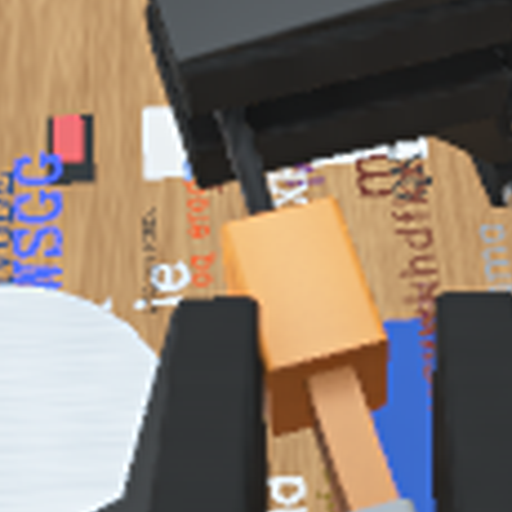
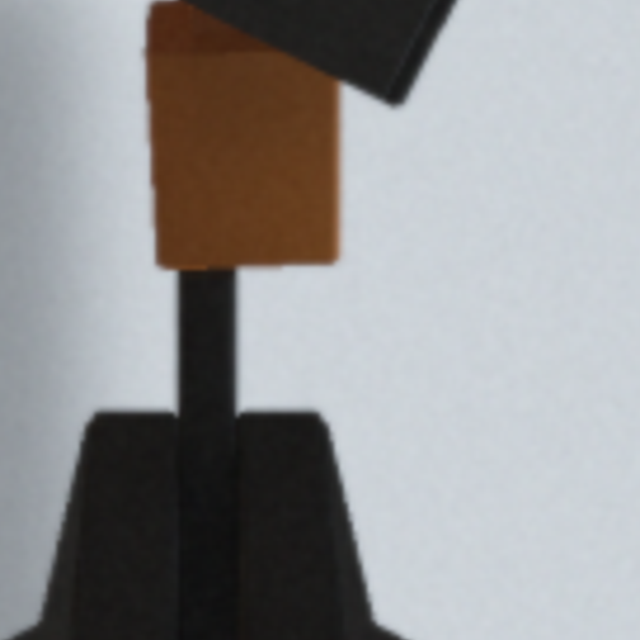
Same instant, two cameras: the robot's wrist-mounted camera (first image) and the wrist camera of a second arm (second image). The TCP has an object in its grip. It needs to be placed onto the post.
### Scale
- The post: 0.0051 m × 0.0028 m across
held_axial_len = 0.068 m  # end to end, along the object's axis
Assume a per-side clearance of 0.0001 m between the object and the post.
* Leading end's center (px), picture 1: (280, 247)
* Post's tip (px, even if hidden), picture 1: (271, 240)
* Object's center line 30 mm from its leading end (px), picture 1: (367, 499)
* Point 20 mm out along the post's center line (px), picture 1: (322, 397)
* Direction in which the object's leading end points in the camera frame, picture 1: [-0.29, -0.85, 0.44]
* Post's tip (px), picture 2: (207, 271)
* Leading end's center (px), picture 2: (246, 235)
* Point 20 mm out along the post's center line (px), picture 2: (207, 32)
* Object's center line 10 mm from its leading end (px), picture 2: (243, 118)
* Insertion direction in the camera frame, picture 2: [0.00, 0.84, 0.54]
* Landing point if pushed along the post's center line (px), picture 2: (246, 272)
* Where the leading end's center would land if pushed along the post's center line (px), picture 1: (271, 222)

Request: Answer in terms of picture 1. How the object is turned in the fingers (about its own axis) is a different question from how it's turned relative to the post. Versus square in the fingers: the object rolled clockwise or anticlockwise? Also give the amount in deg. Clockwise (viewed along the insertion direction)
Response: Clockwise, 0.5 deg

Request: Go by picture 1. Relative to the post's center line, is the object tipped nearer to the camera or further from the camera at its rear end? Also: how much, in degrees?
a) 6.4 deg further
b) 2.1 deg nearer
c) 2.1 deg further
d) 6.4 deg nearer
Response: c

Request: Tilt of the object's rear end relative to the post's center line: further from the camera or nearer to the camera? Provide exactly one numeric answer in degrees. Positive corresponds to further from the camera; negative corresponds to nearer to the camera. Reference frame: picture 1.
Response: 2.1

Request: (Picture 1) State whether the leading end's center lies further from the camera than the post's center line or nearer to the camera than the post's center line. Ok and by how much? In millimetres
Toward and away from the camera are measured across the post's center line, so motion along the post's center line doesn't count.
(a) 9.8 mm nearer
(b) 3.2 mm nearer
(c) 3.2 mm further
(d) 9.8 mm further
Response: b

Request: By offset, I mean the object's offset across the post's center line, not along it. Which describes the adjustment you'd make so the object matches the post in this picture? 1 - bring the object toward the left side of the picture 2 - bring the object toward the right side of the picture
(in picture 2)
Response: 1

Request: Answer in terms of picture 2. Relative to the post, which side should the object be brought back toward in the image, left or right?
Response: Left
